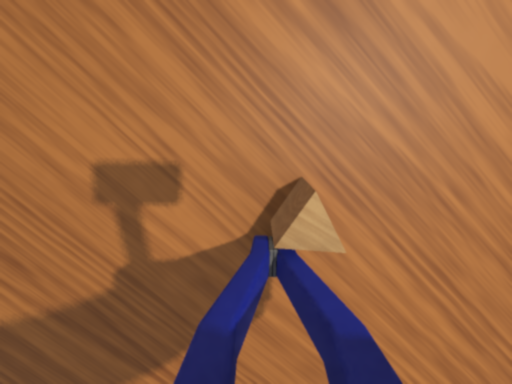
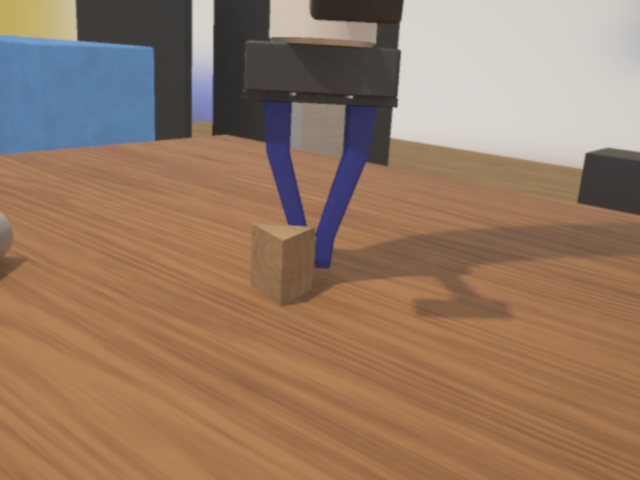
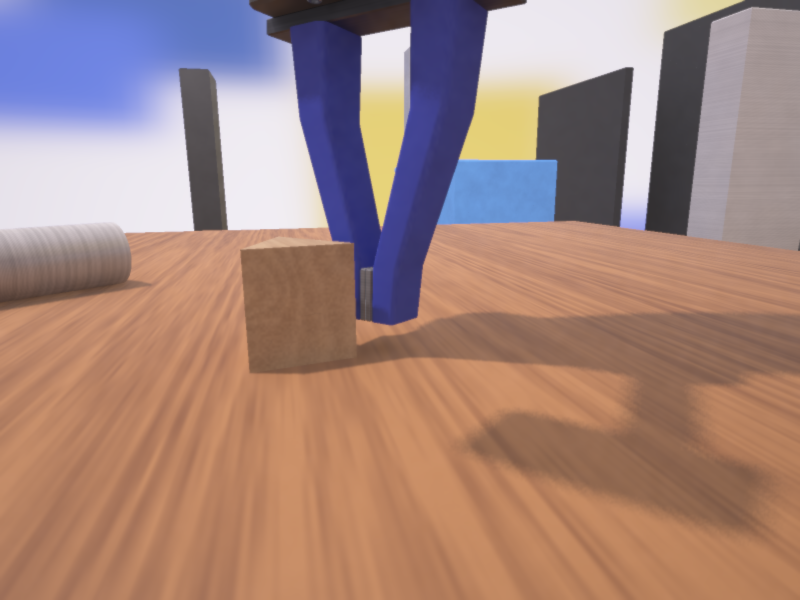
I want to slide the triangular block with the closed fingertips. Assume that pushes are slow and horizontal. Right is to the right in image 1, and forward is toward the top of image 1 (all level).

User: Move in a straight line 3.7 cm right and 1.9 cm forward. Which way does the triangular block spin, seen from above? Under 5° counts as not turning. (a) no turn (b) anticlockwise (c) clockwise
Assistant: b

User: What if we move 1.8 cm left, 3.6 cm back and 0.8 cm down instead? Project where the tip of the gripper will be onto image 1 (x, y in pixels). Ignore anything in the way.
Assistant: (245, 287)

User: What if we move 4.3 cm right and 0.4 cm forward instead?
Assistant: (335, 242)

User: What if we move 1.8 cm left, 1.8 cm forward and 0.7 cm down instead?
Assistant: (245, 219)

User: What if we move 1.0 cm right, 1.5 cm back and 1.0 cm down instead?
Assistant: (284, 259)
